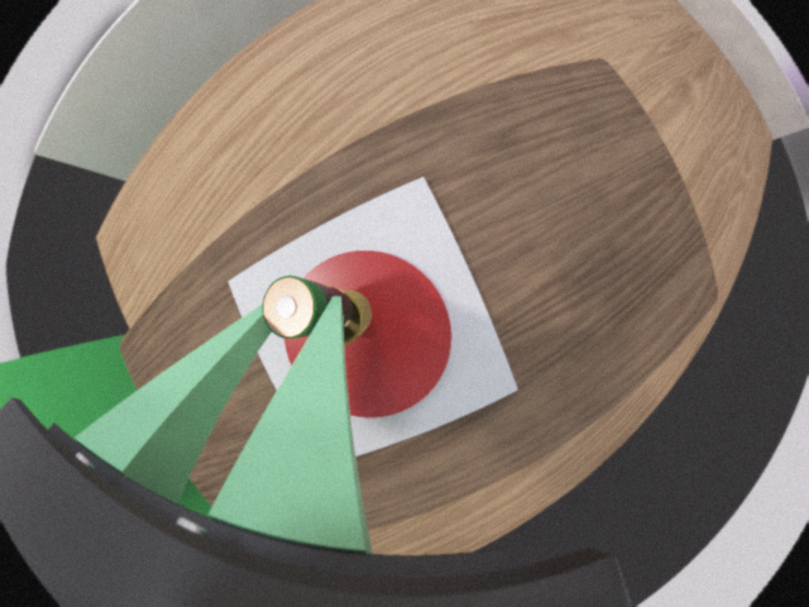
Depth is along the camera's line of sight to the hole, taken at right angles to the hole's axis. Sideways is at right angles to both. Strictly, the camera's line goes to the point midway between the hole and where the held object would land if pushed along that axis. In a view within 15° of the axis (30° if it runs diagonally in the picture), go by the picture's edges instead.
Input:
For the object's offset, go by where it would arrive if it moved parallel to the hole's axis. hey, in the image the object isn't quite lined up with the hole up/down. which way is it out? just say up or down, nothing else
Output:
up
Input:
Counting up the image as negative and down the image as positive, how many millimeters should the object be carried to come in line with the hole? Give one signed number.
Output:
+5.8 mm
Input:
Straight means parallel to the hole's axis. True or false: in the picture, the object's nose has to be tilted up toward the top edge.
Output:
True
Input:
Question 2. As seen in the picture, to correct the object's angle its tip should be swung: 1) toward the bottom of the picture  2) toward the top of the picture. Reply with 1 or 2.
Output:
2
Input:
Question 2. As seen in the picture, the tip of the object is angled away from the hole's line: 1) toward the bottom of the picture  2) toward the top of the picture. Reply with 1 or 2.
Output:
1
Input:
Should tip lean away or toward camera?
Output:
away
